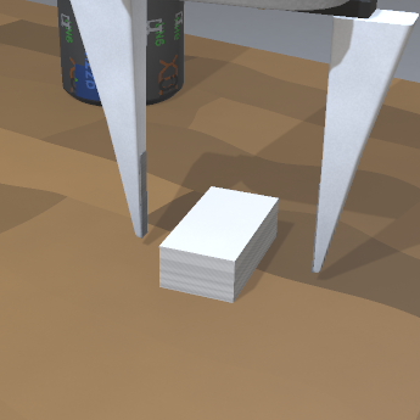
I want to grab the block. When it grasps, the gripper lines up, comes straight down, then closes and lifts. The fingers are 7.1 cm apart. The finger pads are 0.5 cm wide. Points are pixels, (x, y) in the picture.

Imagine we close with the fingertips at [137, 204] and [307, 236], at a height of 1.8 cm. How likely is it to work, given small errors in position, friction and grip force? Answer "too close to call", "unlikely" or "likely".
too close to call
